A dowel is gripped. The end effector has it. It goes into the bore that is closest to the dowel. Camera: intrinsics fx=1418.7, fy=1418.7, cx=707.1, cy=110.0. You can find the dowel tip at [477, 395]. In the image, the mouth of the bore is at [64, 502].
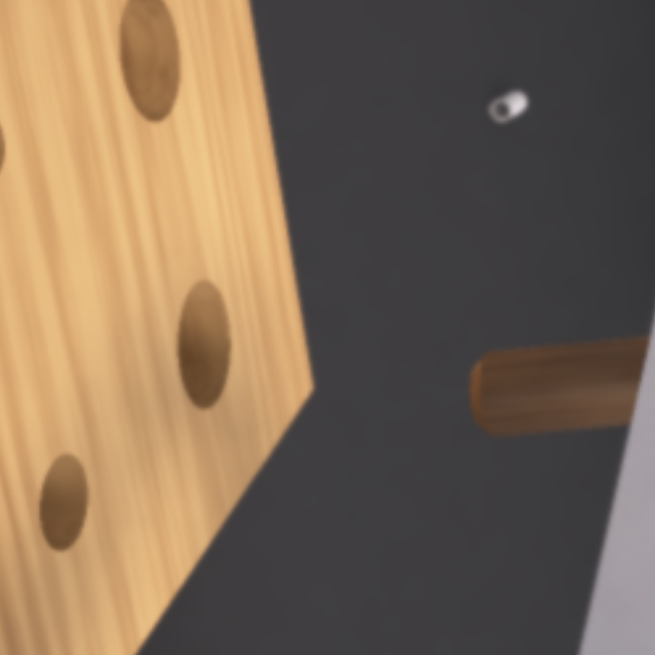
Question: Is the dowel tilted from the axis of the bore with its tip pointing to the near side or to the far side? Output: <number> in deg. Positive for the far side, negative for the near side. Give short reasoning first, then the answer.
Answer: Tip at [477, 395]
10 mm back along its center line: [579, 386]
If it were straight, that would be at [580, 389]
The difference has a component of 0.6 px to the near side
At about 1.65 px/mm, that's 0.6 / 1.65 = 0.4 mm
Its back end leans asin(0.4 / 10) = 2° that way, so its tip points to the far side
=> 2
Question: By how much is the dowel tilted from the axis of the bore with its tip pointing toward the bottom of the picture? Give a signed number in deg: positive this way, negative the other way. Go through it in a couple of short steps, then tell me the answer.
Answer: Tip at [477, 395]
10 mm back along its center line: [579, 386]
If it were straight, that would be at [580, 389]
The difference has a component of 3.7 px toward the top of the picture
At about 10.58 px/mm, that's 3.7 / 10.58 = 0.3 mm
Its back end leans asin(0.3 / 10) = 2° that way, so its tip points toward the bottom of the picture
=> 2
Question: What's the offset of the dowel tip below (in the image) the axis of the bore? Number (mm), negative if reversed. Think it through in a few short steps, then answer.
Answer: Tip at [477, 395], bore at [64, 502]
Gap along the axis ≈ 40.8 mm
Pushed straight in, it lands at [68, 418]
Its miss has a component of 83.7 px toward the top of the picture
Scale that way ≈ 10.54 px/mm
Offset = 83.7 / 10.54 = 7.9 mm
=> -7.9
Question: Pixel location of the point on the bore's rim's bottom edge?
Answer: [62, 551]
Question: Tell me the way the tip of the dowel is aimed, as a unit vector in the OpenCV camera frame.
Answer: [-0.99, 0.11, 0.08]
